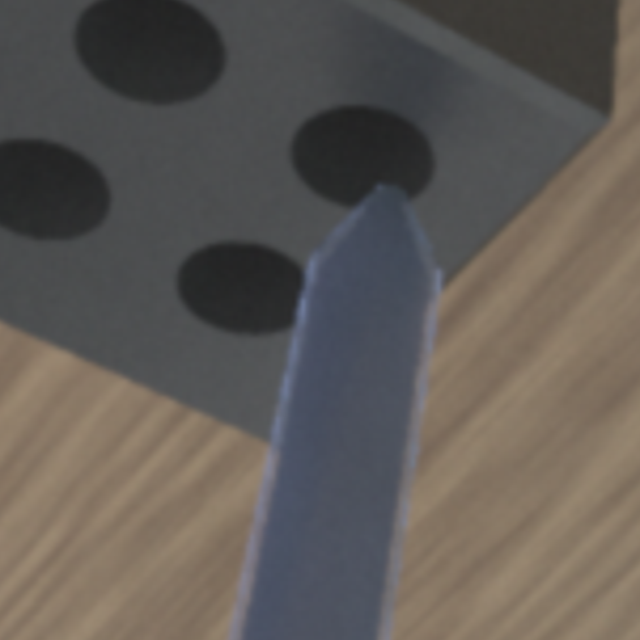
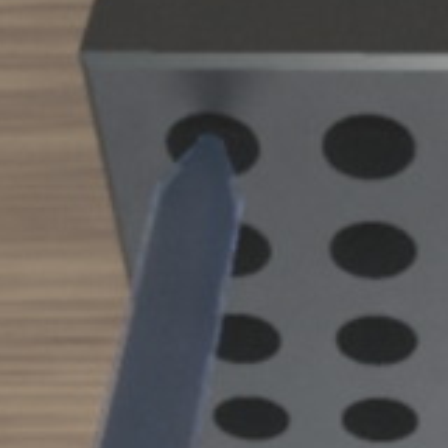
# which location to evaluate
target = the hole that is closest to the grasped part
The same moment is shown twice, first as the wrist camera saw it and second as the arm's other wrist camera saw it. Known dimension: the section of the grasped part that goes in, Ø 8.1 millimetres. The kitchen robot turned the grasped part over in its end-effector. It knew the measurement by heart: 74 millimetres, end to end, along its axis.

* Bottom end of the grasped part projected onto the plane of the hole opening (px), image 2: x=213, y=128
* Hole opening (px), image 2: x=212, y=146
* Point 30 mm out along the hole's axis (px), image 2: x=166, y=408
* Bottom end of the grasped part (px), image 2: x=211, y=141
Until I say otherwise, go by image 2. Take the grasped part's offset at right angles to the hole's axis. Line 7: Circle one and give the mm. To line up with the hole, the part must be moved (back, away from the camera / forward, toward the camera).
Back, away from the camera, 2 mm
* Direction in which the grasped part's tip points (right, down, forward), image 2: [0.05, -0.66, 0.75]
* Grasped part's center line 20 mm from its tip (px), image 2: x=174, y=310
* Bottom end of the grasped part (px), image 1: x=389, y=196
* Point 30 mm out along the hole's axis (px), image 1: x=288, y=541
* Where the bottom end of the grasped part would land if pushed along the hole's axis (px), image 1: x=392, y=178
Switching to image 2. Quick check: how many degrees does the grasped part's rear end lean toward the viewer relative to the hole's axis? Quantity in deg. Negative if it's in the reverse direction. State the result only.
-1
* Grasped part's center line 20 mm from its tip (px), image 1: x=347, y=432
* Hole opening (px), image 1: x=363, y=158
